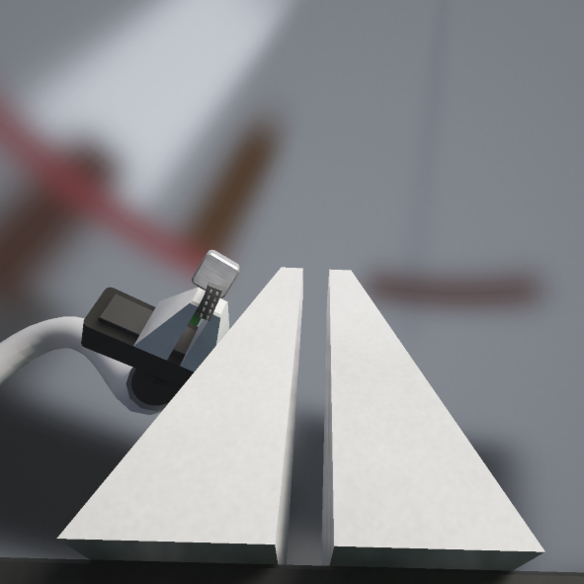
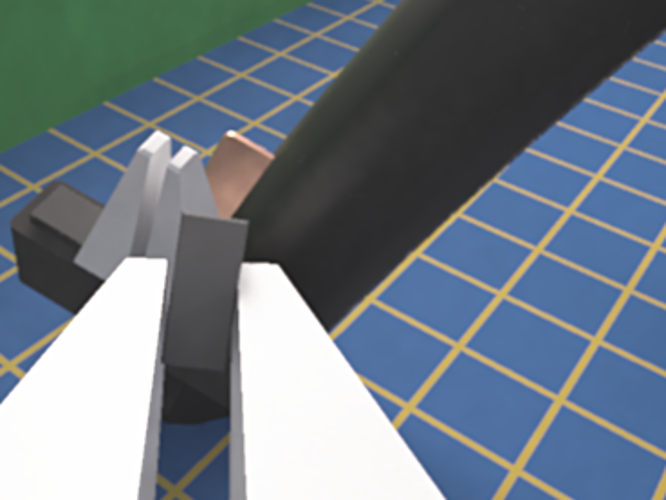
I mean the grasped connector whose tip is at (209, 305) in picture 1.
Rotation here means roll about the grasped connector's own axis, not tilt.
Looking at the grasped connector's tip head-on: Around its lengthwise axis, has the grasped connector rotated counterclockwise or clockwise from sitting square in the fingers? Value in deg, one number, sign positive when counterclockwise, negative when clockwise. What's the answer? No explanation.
6.1
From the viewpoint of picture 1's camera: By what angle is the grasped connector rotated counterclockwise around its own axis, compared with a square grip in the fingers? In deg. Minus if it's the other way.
6.1
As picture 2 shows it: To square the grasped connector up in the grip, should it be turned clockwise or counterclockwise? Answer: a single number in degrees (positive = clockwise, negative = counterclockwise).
-6.1
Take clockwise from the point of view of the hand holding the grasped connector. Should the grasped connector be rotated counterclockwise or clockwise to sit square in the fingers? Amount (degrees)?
counterclockwise, 6.1 degrees
